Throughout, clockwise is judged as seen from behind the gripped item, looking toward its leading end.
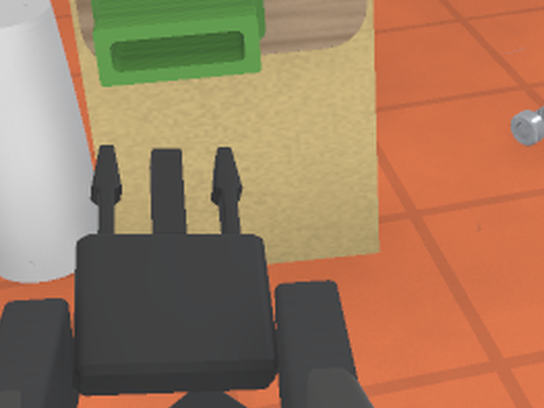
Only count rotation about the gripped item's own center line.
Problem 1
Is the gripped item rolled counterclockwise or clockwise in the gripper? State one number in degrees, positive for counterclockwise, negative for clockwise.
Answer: -10
